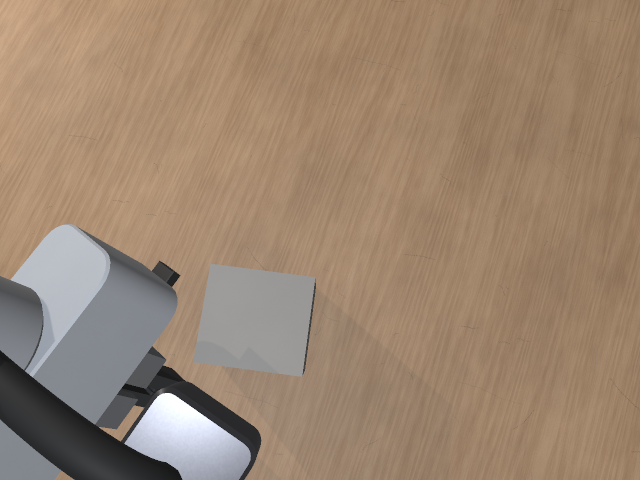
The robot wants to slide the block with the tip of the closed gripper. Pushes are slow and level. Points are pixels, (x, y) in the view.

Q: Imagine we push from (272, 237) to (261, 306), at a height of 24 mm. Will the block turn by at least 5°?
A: No.
